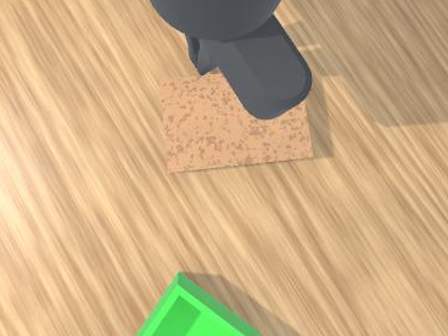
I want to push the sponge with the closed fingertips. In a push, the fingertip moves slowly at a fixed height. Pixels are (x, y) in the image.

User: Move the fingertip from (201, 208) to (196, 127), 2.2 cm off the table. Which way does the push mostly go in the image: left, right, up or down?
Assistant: up

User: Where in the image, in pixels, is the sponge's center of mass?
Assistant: (233, 120)

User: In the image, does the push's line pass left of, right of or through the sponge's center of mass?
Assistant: Left of it

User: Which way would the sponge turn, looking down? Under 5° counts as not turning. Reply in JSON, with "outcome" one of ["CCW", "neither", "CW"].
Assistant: {"outcome": "CW"}
